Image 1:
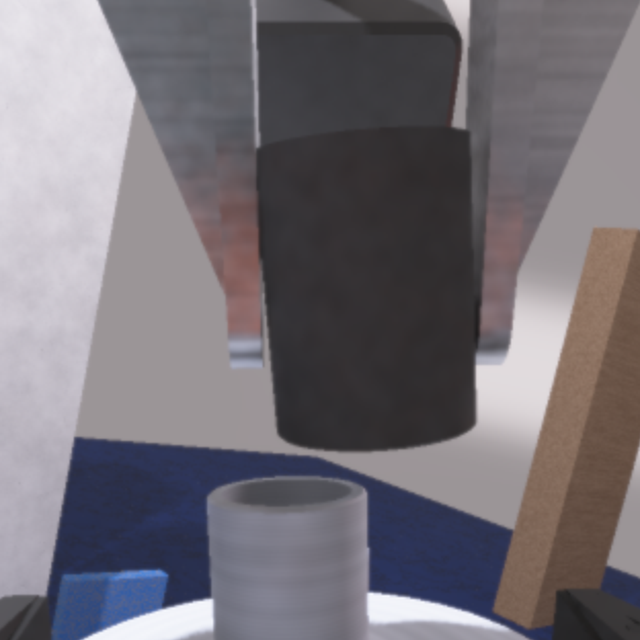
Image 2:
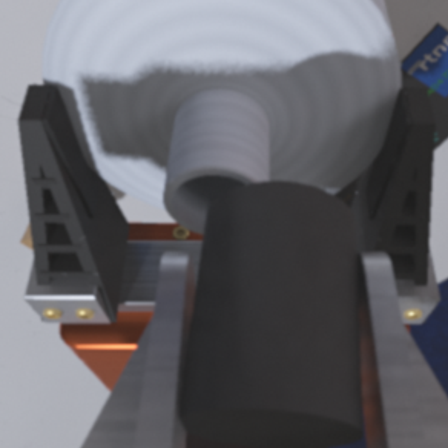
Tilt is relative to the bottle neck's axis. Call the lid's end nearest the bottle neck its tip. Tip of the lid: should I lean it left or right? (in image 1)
Left.
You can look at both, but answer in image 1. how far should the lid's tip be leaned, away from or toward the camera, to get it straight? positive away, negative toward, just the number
-6°
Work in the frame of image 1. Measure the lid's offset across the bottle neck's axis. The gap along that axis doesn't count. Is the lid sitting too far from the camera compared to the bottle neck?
Yes
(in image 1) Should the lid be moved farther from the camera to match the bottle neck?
No
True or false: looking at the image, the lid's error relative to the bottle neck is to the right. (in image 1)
True
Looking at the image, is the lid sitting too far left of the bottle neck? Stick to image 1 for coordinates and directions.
No
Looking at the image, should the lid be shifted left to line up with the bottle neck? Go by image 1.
Yes
